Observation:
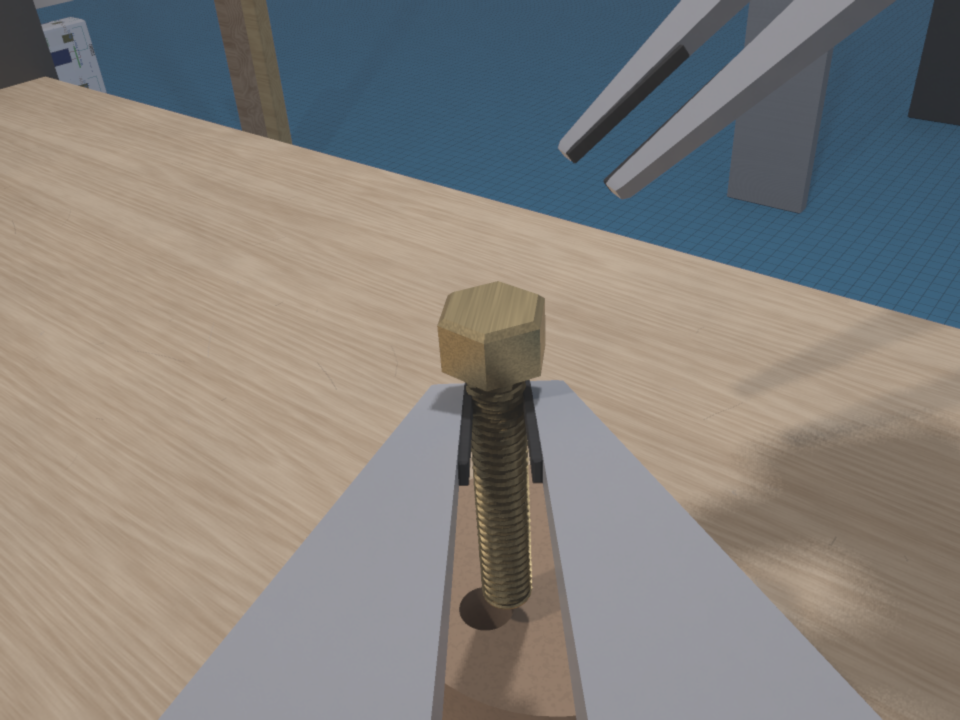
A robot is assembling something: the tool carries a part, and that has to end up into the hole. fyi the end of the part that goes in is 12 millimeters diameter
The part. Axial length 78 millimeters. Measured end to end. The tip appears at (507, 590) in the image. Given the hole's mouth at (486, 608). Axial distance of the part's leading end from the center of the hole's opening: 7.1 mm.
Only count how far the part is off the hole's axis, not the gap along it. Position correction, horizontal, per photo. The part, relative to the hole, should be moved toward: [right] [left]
Left
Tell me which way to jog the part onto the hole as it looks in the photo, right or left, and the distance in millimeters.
Left, 5 millimeters
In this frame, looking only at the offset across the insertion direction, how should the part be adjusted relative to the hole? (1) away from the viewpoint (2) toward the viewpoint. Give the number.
1
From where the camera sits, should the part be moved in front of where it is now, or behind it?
behind
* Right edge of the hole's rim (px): (513, 606)
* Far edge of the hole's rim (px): (485, 586)
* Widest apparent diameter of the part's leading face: 49 px
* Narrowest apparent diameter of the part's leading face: 38 px
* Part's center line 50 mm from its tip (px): (498, 425)
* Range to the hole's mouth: 21.7 cm
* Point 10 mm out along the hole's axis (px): (484, 579)
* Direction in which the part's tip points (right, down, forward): [0.05, 0.82, 0.57]
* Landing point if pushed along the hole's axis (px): (508, 610)
